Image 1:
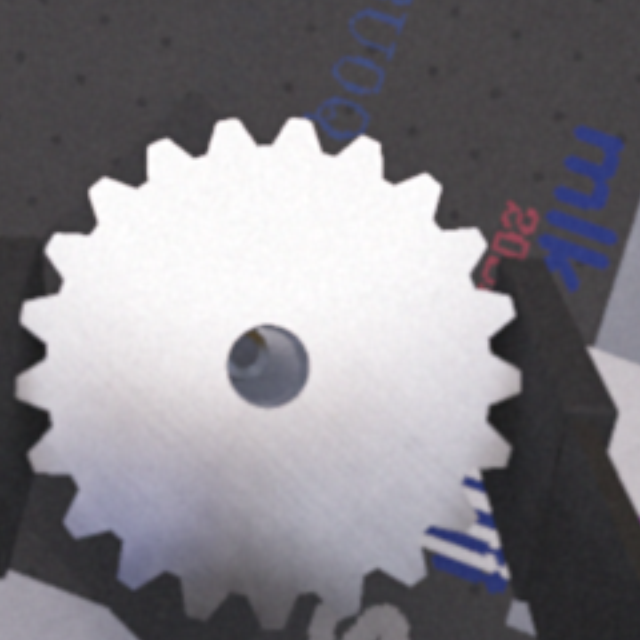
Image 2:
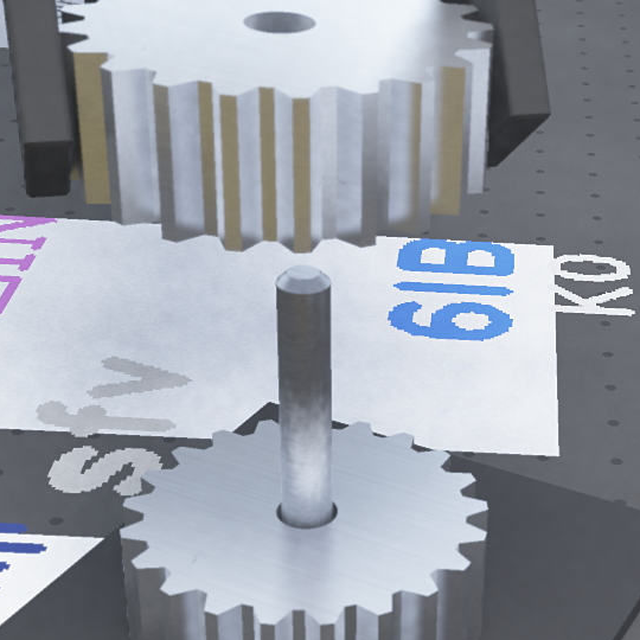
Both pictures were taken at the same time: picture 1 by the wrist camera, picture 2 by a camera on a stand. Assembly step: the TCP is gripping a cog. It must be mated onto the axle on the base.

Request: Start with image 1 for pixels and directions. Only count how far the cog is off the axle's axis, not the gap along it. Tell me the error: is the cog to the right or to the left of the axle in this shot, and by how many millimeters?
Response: To the right, 2 millimeters
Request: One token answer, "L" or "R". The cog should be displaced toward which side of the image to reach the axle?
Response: L
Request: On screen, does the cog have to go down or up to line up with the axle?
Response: Up
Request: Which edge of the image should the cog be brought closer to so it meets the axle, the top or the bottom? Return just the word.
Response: top
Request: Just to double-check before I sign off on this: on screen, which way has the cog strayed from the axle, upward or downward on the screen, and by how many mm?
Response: Downward, 2 mm
